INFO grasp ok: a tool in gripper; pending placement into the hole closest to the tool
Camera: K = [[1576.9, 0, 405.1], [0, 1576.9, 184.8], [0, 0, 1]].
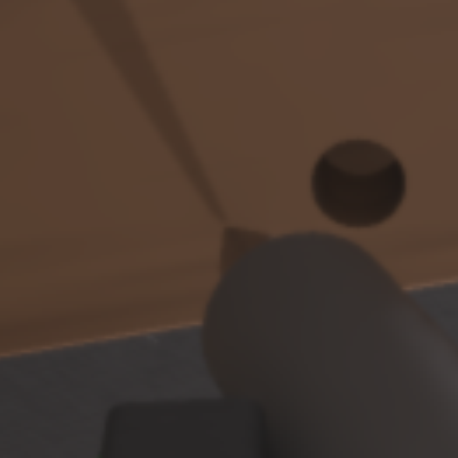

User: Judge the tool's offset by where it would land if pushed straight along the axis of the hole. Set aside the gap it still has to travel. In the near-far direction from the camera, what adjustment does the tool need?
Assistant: Move it nearer the camera.
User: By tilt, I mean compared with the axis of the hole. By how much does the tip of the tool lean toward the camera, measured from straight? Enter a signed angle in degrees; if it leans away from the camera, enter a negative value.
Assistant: -5°
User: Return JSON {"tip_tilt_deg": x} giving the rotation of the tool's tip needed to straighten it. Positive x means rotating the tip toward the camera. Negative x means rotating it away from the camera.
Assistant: {"tip_tilt_deg": 5}
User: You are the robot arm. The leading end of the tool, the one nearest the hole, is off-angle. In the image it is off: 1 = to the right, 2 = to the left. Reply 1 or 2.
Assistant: 2
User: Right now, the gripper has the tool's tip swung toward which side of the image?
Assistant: Left
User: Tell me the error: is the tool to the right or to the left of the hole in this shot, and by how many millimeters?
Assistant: To the left, 8.3 millimeters
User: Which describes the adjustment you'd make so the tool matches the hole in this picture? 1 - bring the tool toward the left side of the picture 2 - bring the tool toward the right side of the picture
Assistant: 2
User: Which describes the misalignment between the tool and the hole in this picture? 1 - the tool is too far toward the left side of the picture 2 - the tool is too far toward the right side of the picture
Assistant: 1
